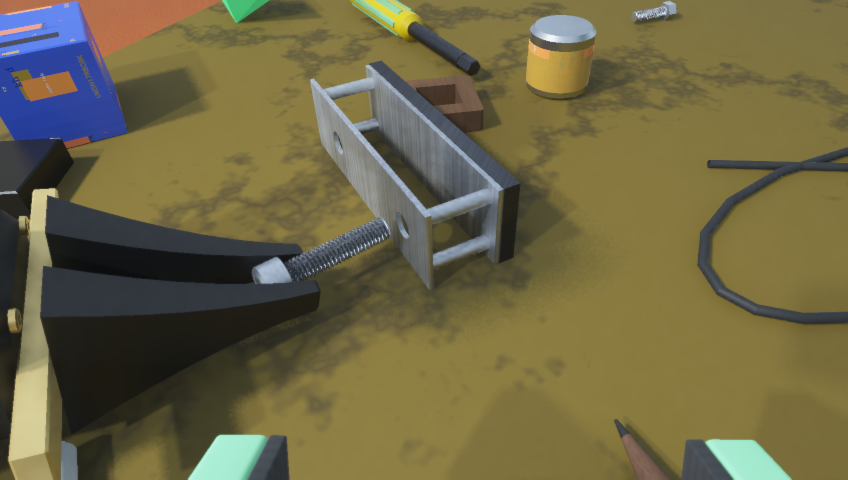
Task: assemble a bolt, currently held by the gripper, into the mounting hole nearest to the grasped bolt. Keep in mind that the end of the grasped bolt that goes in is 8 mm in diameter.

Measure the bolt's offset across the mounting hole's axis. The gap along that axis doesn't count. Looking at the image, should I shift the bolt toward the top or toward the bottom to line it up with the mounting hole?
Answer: Shift it toward the bottom of the image.

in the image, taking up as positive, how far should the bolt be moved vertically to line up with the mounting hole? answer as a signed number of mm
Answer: -1 mm

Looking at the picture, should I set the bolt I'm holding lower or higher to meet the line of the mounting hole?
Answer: lower

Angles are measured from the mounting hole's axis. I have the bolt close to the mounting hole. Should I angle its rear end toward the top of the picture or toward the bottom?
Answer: Top

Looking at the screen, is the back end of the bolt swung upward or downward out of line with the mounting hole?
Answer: downward

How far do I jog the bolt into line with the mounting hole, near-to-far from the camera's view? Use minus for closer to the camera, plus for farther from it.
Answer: -2 mm

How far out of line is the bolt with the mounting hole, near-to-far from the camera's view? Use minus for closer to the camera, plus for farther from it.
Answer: +2 mm

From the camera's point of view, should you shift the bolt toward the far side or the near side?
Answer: The near side

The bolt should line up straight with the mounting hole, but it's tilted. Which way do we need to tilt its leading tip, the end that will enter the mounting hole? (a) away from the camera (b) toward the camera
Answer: b

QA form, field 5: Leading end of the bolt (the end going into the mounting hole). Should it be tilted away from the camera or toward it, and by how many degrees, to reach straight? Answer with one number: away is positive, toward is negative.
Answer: -7°
